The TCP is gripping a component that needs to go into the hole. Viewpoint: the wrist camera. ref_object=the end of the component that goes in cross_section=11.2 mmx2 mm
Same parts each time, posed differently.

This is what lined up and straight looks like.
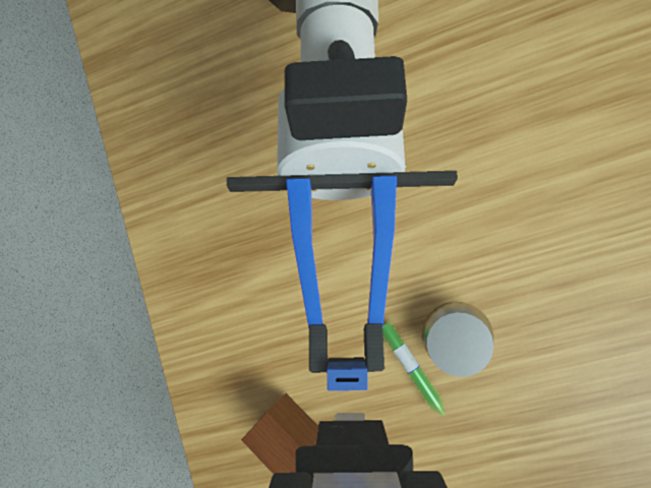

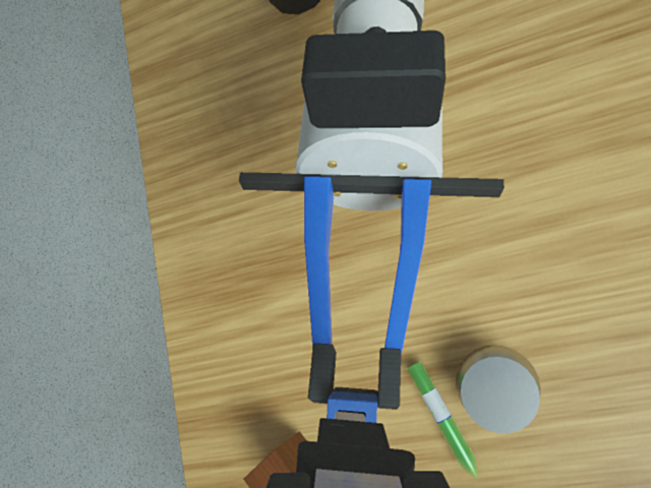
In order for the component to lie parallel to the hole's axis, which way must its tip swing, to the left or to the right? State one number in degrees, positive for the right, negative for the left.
5
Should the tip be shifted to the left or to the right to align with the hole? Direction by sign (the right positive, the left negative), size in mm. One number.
0.0
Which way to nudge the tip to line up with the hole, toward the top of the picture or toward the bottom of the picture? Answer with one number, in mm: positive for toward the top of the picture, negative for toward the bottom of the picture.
-1.8
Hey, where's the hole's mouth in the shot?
[351, 413]
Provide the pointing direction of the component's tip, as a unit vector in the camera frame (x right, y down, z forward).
[0.03, 0.04, 1.00]
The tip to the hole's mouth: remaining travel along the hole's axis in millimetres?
Unclear when looking along the axis: about 8 to 29 mm. A side view would help.

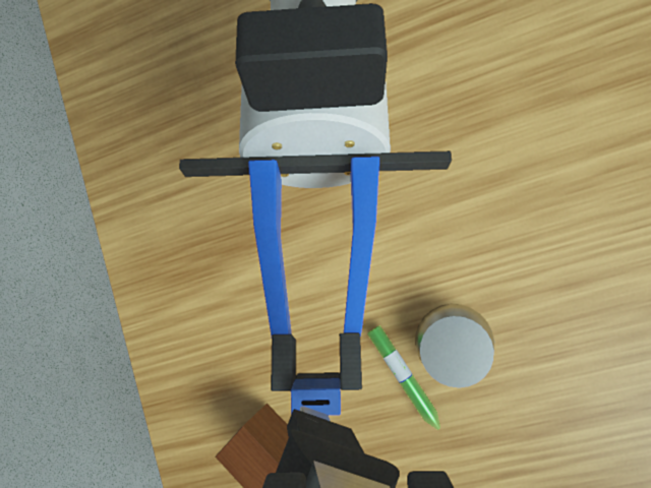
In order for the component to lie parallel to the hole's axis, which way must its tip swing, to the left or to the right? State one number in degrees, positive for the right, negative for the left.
10
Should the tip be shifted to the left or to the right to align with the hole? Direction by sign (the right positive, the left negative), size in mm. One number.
0.0
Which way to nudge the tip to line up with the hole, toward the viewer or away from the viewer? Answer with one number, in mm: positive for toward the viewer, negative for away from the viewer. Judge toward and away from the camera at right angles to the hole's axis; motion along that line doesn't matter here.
0.0
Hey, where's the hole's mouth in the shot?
[315, 402]
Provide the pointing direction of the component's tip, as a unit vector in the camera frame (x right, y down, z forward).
[-0.14, 0.02, 0.99]
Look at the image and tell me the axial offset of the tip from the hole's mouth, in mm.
12.4

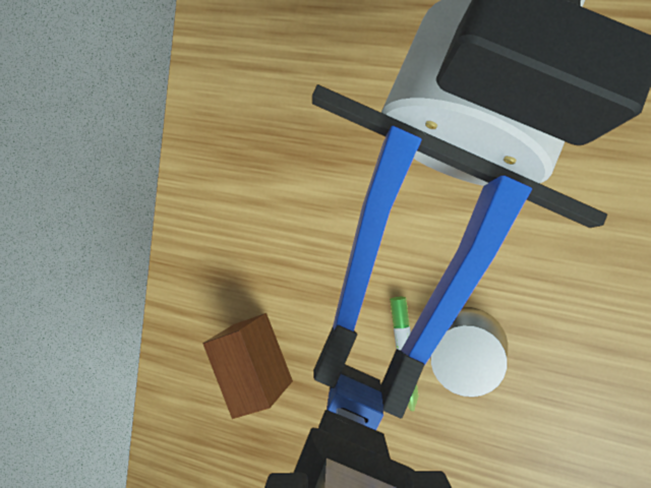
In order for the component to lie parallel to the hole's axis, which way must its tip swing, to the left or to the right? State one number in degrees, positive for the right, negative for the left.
2
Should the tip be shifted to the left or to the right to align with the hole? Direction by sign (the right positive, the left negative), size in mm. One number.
1.6
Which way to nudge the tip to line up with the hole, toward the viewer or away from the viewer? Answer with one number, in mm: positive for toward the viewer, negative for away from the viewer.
-0.7
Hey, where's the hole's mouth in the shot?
[354, 415]
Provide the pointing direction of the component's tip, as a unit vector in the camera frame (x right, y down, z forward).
[0.03, 0.04, 1.00]
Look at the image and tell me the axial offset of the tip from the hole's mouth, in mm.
1.4

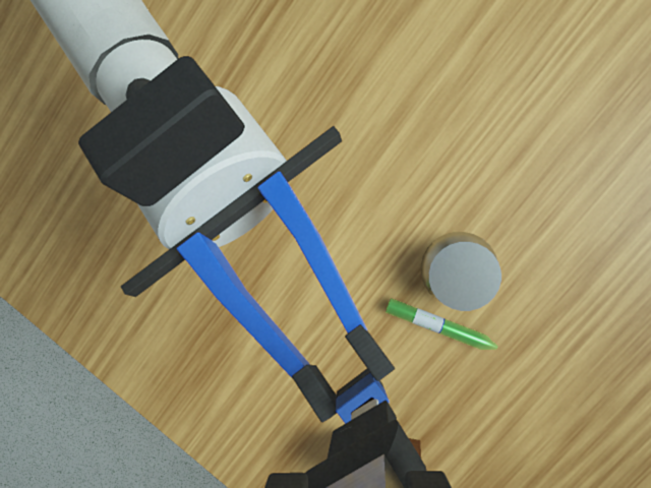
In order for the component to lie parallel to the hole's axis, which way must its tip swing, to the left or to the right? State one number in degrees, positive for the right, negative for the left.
-4
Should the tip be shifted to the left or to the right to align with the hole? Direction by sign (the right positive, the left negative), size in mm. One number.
-0.8
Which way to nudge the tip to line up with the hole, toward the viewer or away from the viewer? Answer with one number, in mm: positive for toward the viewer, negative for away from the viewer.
-4.1
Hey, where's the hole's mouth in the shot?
[362, 406]
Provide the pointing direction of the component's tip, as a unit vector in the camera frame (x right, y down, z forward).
[0.10, 0.00, 1.00]
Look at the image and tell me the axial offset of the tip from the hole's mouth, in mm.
15.2

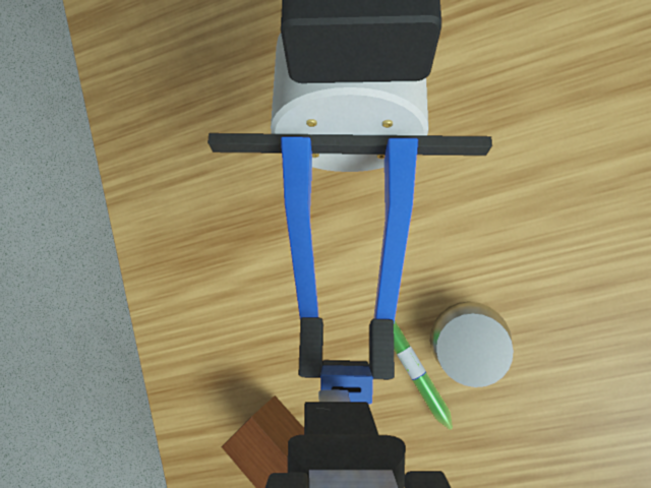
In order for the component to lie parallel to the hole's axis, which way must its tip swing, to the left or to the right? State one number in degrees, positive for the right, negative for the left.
4
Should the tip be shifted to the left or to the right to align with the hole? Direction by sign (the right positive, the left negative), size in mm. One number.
4.9
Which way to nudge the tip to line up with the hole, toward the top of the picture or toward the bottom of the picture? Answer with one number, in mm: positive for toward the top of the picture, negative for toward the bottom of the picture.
0.3
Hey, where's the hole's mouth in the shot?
[346, 389]
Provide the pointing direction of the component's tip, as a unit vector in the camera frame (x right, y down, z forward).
[-0.05, -0.08, 1.00]
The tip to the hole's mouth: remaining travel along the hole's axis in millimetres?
Unclear when looking along the axis: about 0 to 20 mm. A side view would help.

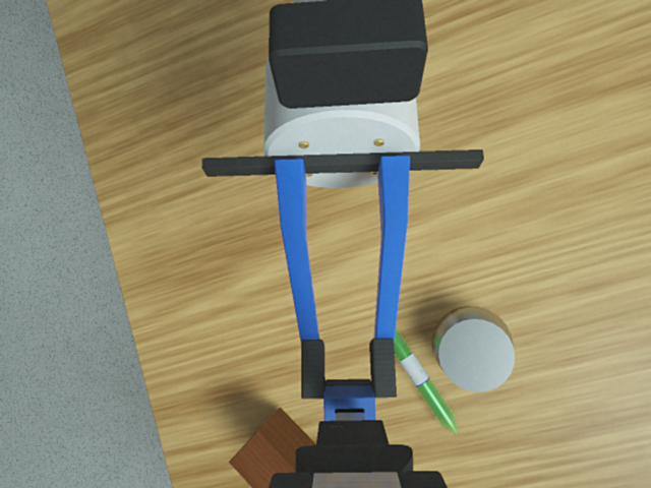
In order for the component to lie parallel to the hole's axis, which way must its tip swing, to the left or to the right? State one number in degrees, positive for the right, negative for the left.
0
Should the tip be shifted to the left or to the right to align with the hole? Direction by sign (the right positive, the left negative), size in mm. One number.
0.0
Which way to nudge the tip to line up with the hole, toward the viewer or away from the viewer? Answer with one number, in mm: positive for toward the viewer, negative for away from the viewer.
0.1
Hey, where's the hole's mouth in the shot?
[349, 411]
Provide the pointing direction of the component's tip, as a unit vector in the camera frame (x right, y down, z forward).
[0.03, 0.04, 1.00]
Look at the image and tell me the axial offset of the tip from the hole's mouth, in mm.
4.2

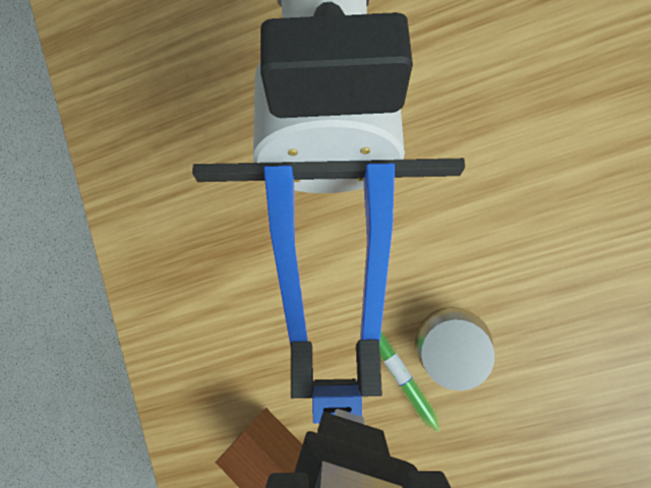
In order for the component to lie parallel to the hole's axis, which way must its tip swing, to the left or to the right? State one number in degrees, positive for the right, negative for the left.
-2
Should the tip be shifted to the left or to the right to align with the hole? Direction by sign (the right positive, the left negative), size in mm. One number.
-4.3
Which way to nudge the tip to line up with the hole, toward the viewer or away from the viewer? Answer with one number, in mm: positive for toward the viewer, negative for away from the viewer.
-1.0
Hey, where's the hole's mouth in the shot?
[337, 410]
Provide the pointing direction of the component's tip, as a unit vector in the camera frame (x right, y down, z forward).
[0.03, 0.04, 1.00]
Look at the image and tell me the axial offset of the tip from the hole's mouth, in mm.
11.9
